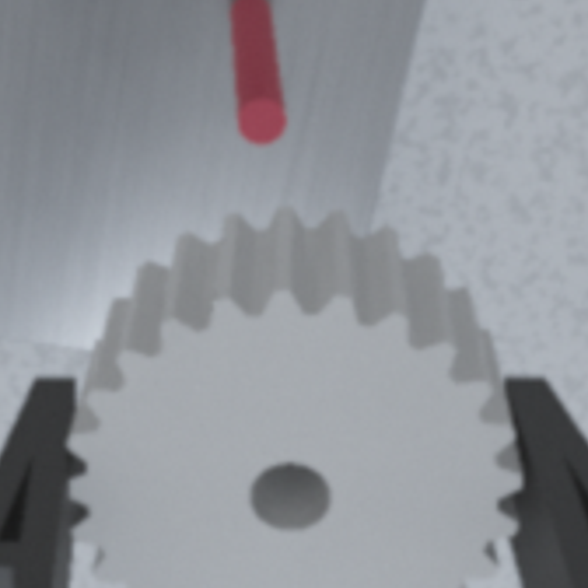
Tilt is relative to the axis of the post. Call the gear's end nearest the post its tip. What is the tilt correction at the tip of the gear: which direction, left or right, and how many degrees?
Left, 3.5°
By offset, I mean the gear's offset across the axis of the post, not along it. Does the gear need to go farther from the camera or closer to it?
Farther from the camera, by 4.0 mm.
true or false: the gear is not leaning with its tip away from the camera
false
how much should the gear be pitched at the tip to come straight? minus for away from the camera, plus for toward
+4.7°
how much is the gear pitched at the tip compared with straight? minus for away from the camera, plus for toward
-4.7°
